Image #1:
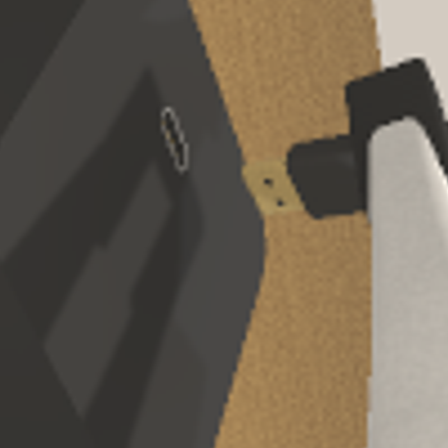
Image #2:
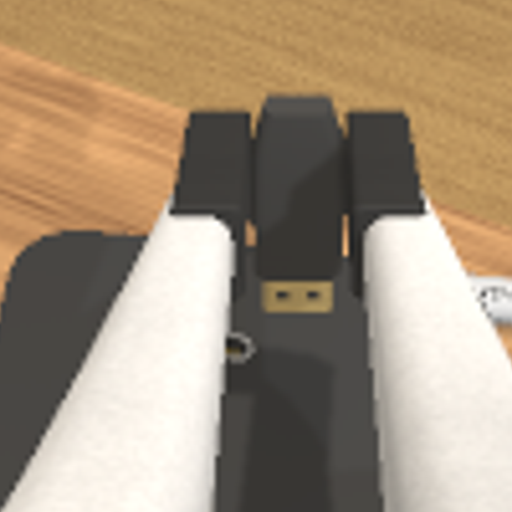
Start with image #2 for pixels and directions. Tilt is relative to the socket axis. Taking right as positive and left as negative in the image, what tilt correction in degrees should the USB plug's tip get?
-8°
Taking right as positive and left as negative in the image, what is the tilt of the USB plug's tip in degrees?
8°
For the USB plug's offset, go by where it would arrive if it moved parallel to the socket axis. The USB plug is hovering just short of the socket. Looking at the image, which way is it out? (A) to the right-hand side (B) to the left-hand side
A
